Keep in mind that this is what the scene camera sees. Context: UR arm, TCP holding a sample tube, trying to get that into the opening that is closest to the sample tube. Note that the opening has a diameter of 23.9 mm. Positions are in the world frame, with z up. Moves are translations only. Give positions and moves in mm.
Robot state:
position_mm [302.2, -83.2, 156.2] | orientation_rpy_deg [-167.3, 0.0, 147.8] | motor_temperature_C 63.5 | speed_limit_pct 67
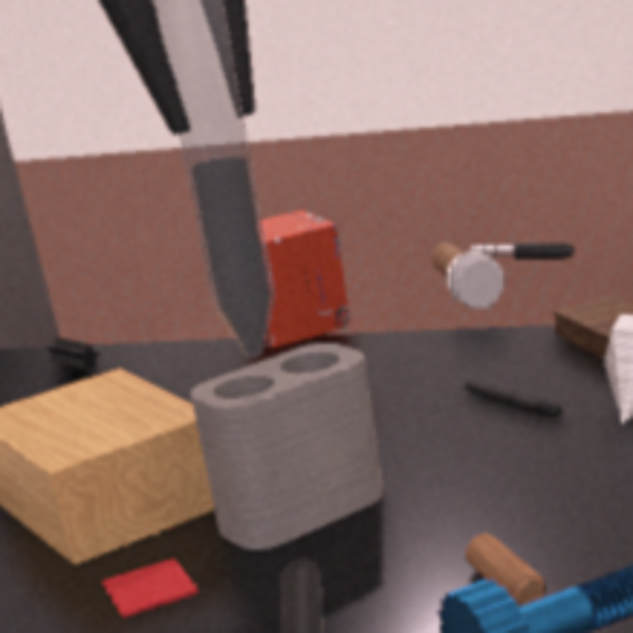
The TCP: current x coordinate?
302.2 mm
